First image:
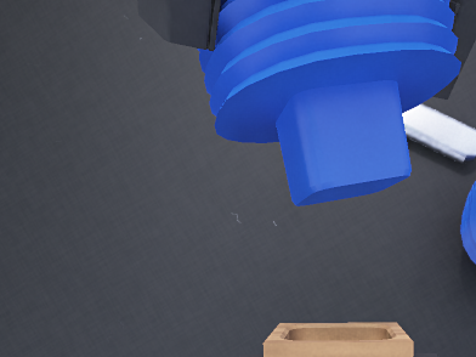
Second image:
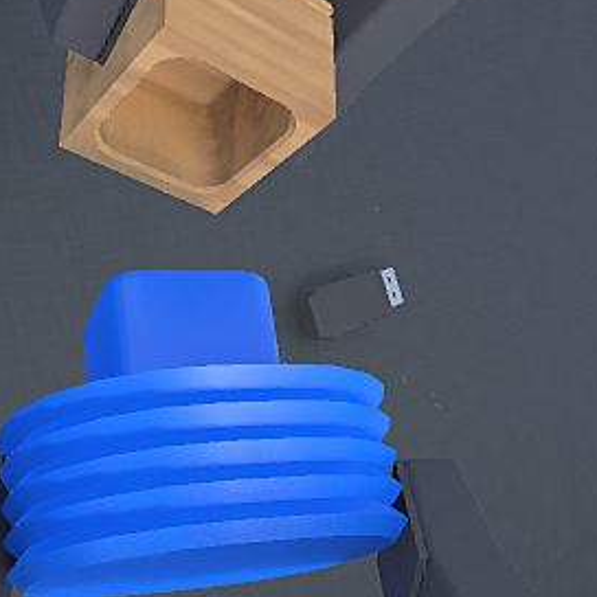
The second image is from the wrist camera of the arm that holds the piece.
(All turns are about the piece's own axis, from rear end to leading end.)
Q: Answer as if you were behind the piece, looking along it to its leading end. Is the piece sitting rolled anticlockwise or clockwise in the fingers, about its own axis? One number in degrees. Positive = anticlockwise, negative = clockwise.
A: -17
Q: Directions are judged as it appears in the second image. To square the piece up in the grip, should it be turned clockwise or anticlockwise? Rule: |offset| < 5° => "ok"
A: Anticlockwise
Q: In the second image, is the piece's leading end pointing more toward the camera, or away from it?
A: Away
